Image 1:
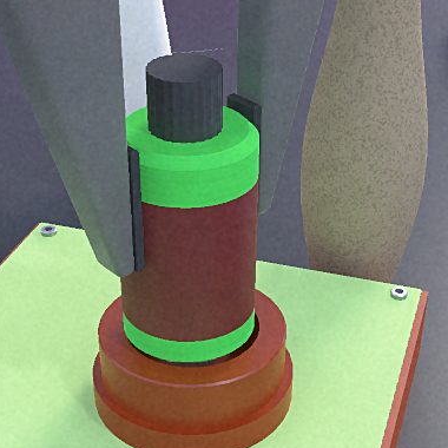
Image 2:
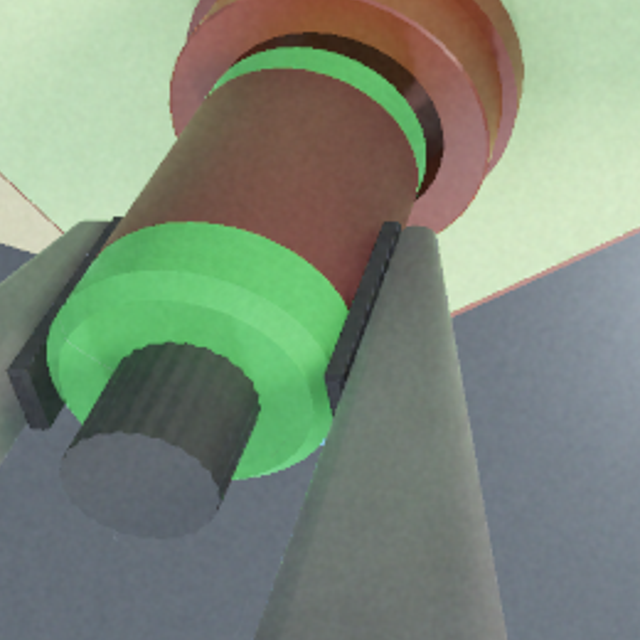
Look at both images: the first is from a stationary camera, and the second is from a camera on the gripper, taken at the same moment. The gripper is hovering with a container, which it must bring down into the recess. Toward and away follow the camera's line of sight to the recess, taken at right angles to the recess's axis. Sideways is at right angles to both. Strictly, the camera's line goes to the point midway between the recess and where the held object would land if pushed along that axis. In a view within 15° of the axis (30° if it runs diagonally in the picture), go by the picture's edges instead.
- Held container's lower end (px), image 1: (189,328)
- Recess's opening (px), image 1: (192,325)
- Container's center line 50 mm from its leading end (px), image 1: (185,120)
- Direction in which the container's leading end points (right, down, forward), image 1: [-0.02, 0.81, 0.58]
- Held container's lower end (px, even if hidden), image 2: (320,135)
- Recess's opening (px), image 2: (330,132)
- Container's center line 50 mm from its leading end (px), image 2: (182,404)
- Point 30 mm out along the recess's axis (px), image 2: (259,273)
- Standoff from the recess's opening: 0 mm
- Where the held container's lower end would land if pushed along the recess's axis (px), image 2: (320,135)
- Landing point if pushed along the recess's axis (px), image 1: (189,328)

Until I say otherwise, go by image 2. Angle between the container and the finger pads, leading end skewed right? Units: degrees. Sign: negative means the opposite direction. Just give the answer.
0.0

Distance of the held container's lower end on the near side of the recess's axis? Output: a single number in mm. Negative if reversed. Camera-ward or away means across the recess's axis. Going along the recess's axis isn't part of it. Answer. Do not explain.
-1

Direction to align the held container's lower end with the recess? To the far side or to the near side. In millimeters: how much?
Near side, 1 mm

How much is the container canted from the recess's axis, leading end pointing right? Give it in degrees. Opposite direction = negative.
0.0

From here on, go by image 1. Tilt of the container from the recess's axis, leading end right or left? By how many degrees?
0.0°
